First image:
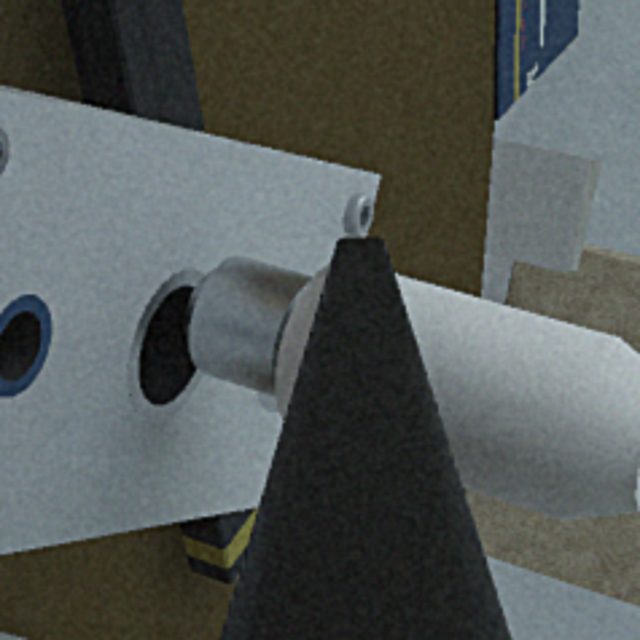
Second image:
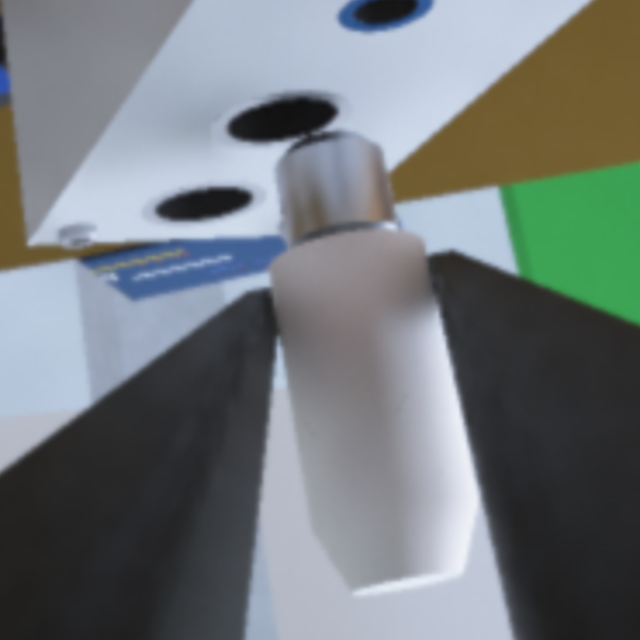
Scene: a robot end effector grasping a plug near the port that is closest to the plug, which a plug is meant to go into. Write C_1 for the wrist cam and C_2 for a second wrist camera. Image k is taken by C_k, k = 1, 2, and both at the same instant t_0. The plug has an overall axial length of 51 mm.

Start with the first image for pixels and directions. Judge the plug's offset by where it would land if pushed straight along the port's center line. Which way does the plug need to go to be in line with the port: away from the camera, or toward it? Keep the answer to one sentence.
It needs to go away from the camera.
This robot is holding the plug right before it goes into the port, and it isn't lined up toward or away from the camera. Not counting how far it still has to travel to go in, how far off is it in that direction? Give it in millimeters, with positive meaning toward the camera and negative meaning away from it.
+1.1 mm
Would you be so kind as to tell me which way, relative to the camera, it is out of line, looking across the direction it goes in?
Toward the camera
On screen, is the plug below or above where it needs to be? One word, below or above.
above
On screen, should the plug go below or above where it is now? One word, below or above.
below
